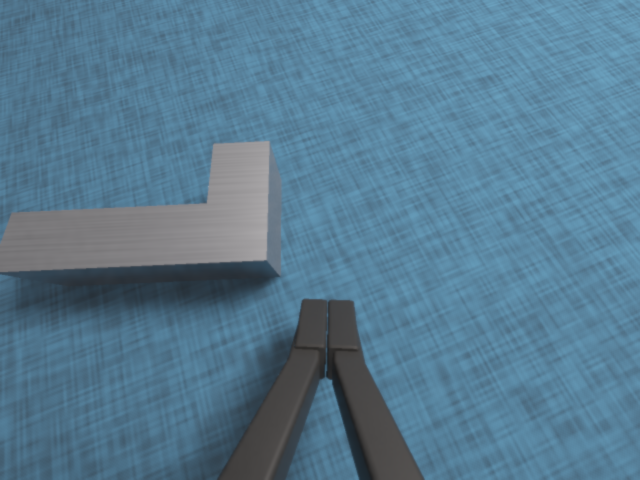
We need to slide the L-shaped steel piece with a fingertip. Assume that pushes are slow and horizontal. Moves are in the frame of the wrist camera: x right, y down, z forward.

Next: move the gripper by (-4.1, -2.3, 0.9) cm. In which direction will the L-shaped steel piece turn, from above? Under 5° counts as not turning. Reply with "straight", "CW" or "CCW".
CCW
